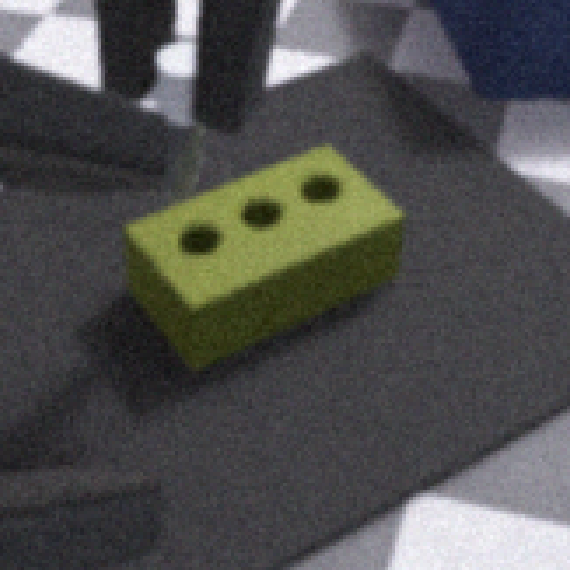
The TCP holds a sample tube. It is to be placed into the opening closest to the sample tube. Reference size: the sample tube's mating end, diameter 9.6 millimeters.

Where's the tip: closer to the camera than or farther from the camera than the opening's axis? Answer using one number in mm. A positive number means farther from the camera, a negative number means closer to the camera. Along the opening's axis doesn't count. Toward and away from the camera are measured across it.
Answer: 1.5
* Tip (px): (177, 201)
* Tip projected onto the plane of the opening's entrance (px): (179, 235)
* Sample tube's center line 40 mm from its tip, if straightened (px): (169, 62)
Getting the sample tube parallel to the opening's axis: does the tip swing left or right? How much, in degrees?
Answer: Right, 5°
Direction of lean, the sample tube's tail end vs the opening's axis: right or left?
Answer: Right
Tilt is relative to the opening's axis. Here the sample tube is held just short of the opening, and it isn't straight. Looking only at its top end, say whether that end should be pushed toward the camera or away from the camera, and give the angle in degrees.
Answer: Away from the camera, 4°
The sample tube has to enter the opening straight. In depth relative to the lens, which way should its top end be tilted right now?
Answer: Away from the lens
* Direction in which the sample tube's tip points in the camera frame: [-0.07, 0.64, 0.77]
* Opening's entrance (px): (198, 238)
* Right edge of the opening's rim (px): (219, 237)
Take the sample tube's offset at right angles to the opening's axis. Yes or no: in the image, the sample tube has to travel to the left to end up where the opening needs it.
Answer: No
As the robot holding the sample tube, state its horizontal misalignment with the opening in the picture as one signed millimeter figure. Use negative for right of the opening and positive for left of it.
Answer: +4.6 mm
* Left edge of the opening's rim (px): (177, 239)
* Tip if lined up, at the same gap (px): (196, 204)
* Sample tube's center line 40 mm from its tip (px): (184, 69)
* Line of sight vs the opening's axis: 48°
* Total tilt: 6°
